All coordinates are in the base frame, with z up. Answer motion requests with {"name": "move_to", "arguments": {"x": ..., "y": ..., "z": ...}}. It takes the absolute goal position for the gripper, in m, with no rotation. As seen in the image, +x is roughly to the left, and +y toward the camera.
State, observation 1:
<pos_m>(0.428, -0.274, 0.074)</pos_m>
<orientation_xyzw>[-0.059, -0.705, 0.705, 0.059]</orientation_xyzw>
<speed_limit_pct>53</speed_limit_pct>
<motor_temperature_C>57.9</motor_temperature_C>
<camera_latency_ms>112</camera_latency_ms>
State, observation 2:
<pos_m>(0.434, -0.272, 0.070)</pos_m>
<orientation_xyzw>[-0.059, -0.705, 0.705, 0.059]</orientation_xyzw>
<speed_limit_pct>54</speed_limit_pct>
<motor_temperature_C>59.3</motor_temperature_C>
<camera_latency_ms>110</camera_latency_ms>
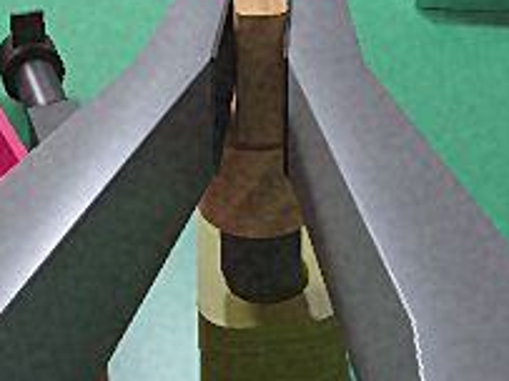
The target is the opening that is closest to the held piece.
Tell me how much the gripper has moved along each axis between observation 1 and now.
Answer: (0.006, 0.002, -0.004)
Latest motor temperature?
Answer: 59.3 C
